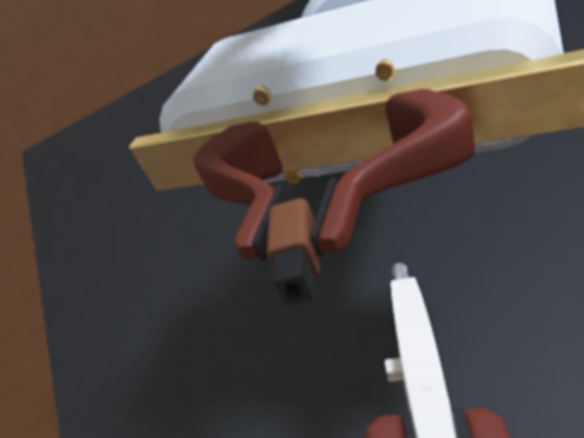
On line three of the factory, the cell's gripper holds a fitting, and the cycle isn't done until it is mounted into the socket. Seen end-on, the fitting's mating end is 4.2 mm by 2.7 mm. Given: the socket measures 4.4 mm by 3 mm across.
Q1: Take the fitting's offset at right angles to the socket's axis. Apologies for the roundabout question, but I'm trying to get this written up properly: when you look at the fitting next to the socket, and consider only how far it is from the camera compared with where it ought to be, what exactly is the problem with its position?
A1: It's too close to the camera
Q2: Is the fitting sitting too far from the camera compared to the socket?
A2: No
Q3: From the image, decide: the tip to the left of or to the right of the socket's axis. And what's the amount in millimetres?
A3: Right, 21 mm
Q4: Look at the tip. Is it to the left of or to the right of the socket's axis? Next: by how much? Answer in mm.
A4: Right, 21 mm
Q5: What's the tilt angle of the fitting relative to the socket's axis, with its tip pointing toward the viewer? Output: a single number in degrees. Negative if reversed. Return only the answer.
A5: 0
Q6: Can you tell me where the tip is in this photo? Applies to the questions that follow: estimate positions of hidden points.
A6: (399, 271)
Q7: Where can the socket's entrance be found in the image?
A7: (293, 291)
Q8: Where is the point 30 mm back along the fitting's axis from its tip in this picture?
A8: (426, 400)
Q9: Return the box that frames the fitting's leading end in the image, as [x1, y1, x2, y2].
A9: [391, 262, 406, 279]
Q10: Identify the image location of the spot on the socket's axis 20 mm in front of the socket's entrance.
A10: (292, 371)
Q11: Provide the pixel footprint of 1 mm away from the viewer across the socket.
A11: 3.7
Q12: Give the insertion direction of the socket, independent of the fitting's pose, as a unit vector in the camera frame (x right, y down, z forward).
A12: [-0.04, -0.71, 0.70]
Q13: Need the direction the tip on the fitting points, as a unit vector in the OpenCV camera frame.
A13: [-0.04, -0.71, 0.70]
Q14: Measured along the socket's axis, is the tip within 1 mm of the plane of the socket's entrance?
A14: Yes
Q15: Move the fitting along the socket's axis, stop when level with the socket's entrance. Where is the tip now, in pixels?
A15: (399, 270)
